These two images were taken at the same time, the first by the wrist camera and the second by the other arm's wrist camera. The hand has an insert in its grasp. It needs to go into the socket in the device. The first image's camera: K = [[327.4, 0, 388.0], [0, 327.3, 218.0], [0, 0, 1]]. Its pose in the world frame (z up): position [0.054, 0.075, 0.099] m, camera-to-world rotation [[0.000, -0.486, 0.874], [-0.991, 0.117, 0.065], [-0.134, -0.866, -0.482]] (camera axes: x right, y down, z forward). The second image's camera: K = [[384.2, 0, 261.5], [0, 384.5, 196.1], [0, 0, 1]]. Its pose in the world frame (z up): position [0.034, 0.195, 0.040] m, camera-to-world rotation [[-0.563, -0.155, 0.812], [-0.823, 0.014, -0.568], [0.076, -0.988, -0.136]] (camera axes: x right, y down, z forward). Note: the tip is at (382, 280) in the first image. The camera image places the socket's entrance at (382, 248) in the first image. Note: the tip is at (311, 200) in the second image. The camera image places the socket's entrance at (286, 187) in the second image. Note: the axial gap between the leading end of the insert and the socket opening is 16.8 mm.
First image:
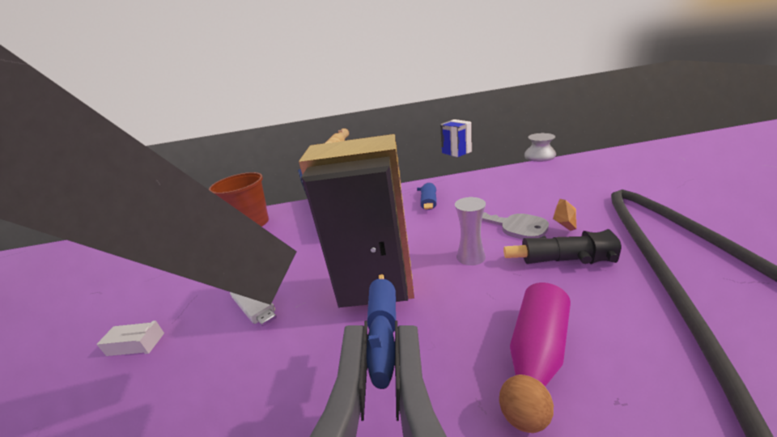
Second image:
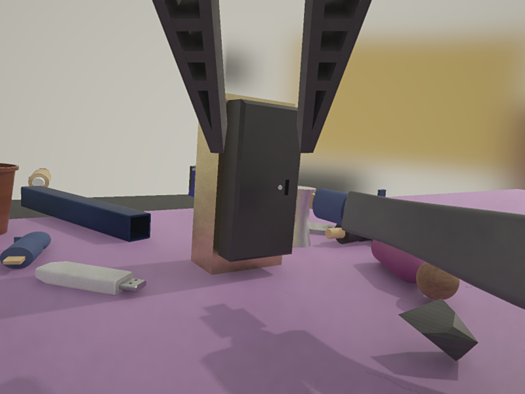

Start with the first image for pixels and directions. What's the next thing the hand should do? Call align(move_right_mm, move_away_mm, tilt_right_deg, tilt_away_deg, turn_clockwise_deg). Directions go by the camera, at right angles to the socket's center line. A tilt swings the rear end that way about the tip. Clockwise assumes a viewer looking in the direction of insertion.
align(-0.4, -3.3, 0, 0, 3)
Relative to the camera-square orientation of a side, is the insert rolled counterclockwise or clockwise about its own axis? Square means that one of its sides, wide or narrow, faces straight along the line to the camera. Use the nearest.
counterclockwise
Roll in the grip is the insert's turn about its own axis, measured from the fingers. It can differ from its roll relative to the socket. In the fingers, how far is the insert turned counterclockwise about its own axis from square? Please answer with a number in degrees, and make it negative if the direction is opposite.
11
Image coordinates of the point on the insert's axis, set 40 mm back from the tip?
(380, 375)
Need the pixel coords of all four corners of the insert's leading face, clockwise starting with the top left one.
(379, 274), (382, 274), (386, 286), (382, 287)
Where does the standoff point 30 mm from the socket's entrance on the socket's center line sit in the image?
(381, 298)
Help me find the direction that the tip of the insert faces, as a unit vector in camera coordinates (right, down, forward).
[0.00, -0.49, 0.87]
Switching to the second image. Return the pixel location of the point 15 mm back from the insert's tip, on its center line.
(337, 207)
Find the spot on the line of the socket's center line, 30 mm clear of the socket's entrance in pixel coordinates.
(334, 198)
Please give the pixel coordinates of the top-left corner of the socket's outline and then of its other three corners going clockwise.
(285, 179), (289, 179), (288, 195), (284, 195)
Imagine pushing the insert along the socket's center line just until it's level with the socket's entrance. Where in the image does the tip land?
(286, 194)
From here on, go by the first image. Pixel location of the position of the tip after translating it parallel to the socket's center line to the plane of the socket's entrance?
(383, 255)
